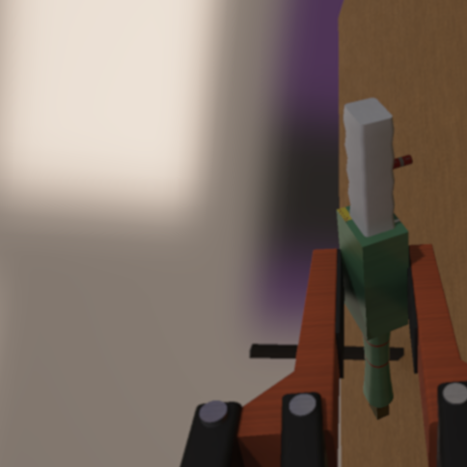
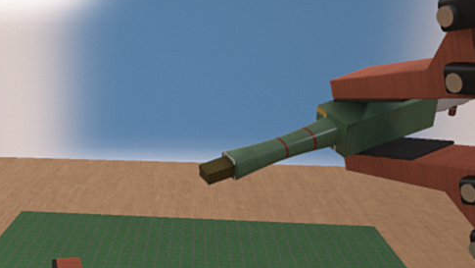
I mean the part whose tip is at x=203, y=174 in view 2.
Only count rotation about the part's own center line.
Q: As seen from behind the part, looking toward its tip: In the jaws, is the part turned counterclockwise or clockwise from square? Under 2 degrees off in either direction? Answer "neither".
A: counterclockwise
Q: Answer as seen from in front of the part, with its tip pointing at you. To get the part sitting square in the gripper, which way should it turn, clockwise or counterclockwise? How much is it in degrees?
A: counterclockwise, 23 degrees
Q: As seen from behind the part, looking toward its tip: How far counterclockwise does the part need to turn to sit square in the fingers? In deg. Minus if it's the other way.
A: -23
